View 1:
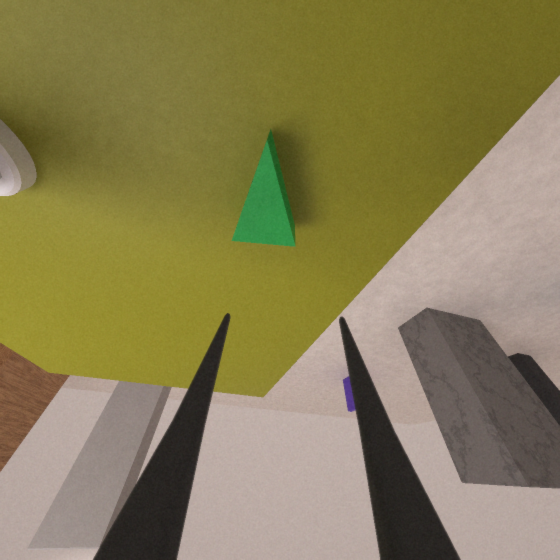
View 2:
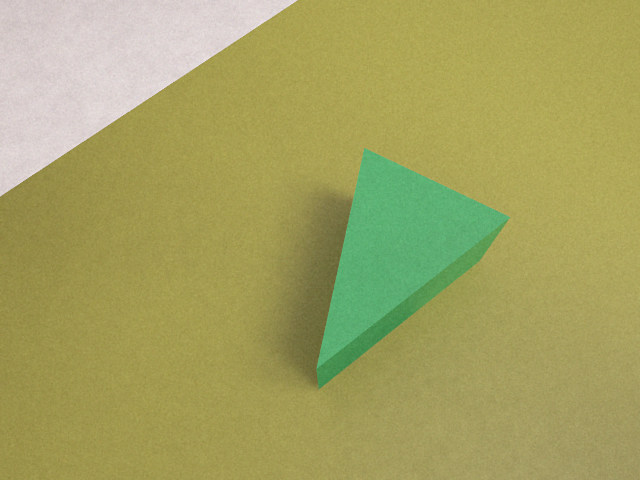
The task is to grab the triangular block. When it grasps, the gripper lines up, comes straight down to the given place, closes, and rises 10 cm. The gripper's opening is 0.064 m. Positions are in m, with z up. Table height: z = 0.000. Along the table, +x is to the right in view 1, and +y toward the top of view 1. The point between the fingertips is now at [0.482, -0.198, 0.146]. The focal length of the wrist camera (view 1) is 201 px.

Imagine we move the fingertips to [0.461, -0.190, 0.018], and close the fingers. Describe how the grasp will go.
It's held firmly, and lifts cleanly.
